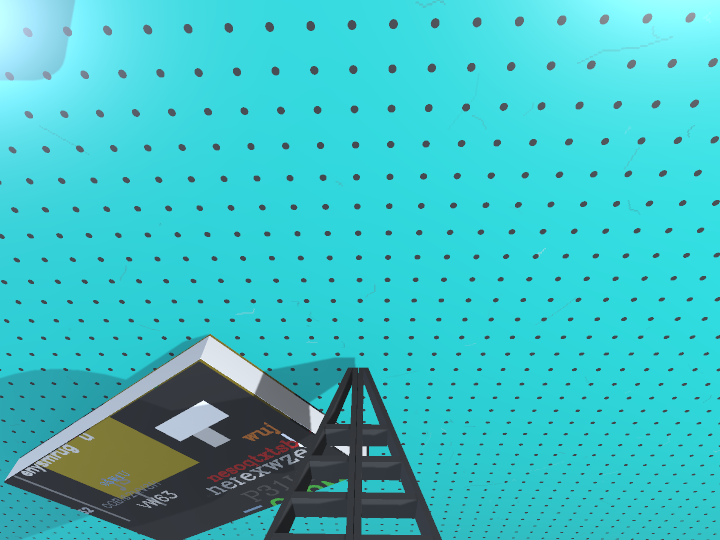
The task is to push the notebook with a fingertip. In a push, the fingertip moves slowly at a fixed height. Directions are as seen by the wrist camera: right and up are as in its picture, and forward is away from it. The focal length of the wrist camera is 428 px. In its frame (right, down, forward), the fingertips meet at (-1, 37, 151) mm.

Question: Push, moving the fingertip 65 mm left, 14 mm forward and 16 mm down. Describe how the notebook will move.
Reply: It slides, and turns counterclockwise by about 15° (seen from above).

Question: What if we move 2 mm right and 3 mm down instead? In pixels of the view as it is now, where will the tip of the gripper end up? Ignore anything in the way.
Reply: (362, 384)

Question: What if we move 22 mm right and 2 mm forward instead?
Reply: (418, 373)

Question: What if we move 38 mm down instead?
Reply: (358, 482)
